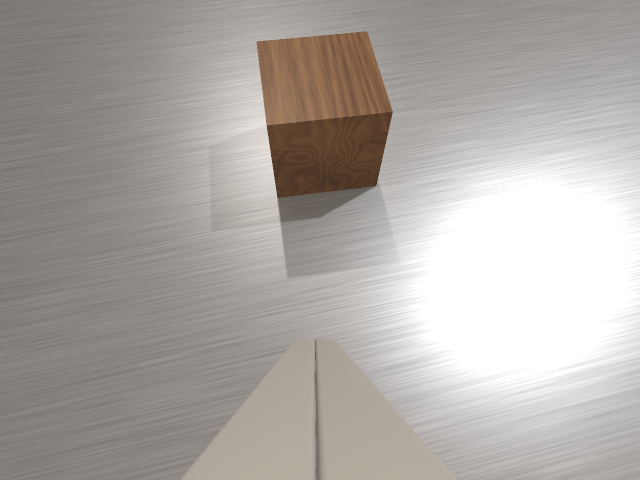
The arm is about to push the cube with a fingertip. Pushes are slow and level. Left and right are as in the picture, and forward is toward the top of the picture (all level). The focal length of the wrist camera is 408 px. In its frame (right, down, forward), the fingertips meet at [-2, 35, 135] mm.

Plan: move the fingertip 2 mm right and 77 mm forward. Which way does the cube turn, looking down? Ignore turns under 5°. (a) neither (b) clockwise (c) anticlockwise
a

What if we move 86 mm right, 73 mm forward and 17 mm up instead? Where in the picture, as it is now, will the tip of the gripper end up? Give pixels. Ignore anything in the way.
[542, 143]

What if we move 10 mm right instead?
[346, 345]
